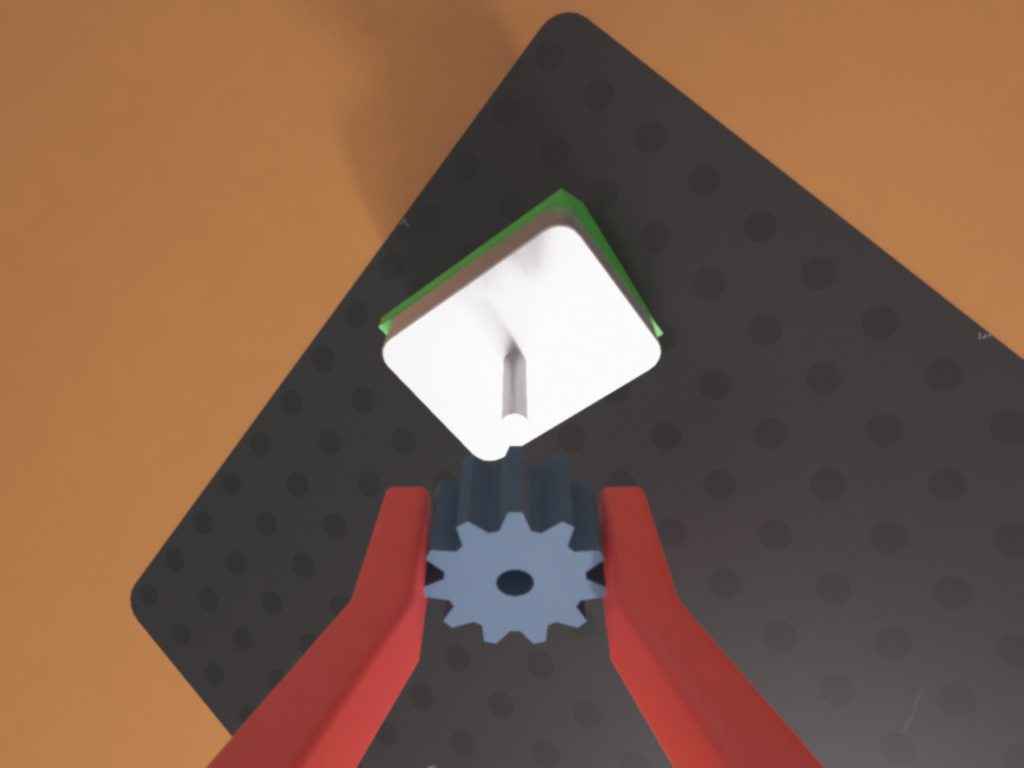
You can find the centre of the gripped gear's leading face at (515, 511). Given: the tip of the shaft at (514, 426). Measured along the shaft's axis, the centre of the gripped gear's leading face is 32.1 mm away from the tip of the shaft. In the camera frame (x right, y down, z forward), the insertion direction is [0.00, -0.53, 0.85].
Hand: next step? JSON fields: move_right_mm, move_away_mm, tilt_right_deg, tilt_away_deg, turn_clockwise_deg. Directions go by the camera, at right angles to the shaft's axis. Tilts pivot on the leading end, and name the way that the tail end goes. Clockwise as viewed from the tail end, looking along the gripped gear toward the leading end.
{"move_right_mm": -0.1, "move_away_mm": 0.0, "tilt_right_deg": 0, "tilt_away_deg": 0, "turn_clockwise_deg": 0}
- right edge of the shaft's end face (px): (528, 426)
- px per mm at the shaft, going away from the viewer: 3.3
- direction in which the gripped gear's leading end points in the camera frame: [0.00, -0.53, 0.85]
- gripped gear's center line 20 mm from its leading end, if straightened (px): (515, 581)
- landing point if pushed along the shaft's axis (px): (515, 425)
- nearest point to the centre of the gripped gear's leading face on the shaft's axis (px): (514, 511)
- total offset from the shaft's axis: 0 mm
